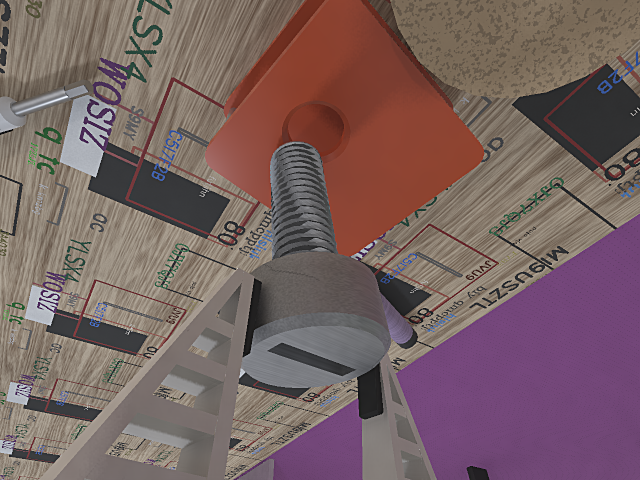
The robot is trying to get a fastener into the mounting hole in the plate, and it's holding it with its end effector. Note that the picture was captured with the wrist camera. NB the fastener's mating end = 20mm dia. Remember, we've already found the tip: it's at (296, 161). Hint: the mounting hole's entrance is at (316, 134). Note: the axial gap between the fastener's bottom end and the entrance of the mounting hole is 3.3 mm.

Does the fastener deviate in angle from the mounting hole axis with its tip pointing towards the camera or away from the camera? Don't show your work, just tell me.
towards
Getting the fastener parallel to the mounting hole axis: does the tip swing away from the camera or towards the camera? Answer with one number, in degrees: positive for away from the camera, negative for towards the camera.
6.1
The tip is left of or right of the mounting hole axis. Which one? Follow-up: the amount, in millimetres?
left, 7 mm
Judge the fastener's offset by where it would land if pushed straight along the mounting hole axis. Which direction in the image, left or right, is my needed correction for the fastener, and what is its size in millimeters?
Right, 7 mm
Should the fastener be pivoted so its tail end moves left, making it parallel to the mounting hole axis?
yes
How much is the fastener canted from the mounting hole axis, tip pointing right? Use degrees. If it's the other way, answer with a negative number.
-4.8
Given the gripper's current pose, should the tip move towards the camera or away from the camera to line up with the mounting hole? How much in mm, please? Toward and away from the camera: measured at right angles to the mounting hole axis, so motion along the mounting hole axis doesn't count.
towards, 10 mm
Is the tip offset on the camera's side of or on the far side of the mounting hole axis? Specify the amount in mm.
far side, 10 mm
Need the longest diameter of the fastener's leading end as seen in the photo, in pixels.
48 px
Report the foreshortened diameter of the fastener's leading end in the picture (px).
39 px
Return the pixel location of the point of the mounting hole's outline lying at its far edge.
(315, 159)
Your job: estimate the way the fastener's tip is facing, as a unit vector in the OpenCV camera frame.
[-0.10, -0.74, 0.66]
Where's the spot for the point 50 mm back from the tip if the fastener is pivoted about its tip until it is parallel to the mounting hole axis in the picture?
(291, 253)
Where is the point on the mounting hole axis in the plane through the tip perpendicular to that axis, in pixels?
(316, 138)
